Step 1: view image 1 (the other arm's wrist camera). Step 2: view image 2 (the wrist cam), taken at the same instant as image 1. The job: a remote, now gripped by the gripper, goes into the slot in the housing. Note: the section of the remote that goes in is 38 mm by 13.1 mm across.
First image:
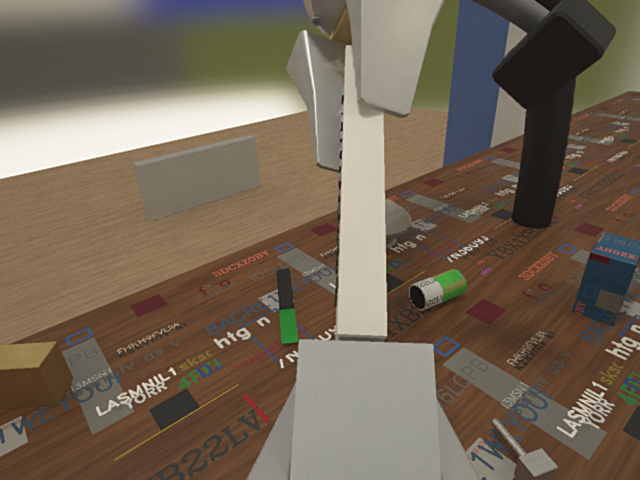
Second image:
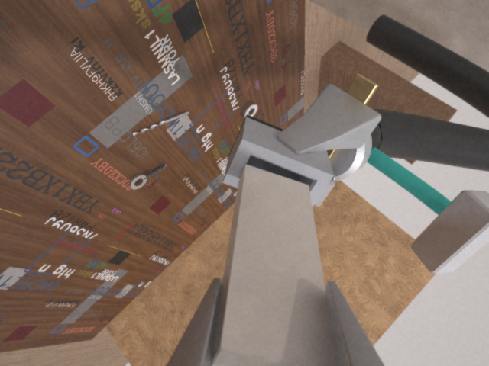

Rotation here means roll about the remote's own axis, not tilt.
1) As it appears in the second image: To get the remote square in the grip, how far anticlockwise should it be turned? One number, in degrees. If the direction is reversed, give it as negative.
21

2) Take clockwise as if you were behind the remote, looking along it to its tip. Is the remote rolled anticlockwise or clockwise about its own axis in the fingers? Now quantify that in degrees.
Clockwise, 21°
